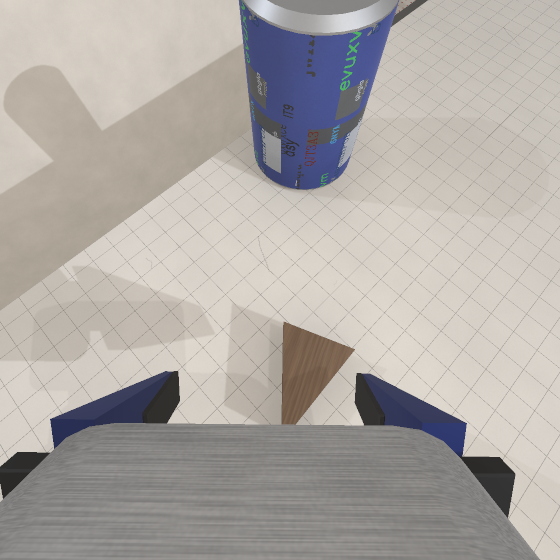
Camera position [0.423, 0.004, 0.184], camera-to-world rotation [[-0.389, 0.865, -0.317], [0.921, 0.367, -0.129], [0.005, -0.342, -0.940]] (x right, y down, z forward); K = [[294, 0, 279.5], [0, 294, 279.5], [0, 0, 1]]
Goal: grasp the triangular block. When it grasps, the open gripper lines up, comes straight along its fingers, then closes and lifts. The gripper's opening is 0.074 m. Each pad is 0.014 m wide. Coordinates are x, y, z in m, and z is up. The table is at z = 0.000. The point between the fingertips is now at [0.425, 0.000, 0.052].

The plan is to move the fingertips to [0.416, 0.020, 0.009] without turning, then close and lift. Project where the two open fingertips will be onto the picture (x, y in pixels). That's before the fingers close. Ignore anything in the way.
[244, 386] and [376, 387]

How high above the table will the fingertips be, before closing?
0.009 m

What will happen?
It's held firmly, and lifts cleanly.
